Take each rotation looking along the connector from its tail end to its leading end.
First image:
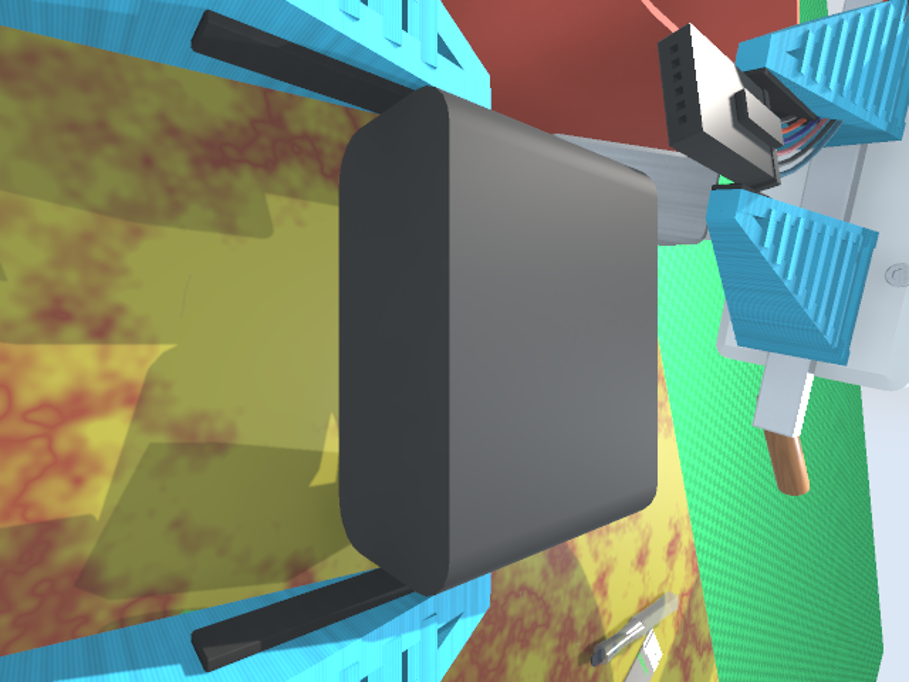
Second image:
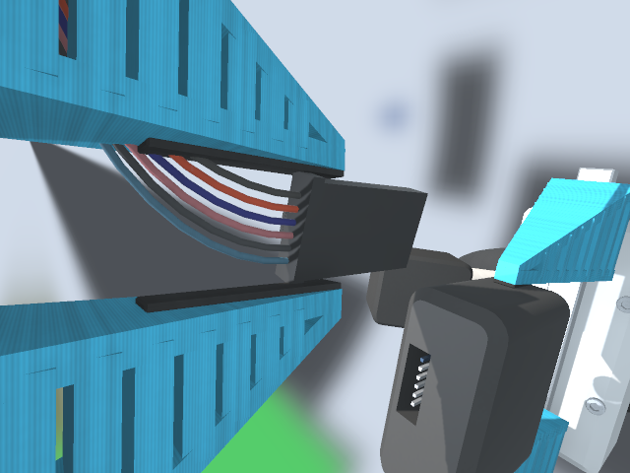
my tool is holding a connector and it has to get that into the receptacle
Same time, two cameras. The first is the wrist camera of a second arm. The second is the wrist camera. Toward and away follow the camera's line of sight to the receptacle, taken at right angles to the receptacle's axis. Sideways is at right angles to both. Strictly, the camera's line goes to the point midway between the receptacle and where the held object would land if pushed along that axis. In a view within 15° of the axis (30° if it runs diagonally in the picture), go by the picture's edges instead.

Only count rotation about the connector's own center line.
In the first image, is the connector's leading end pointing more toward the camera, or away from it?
Toward

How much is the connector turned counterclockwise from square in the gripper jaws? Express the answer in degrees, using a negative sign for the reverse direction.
-18.2
